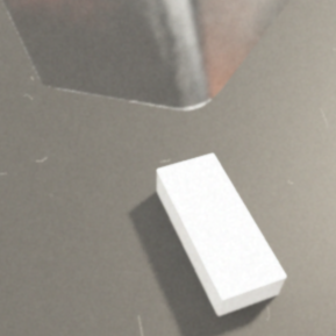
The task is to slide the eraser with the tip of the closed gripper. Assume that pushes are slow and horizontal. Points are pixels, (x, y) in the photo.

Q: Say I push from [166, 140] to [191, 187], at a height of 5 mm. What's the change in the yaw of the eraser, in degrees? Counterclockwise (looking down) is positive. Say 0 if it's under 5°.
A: 0
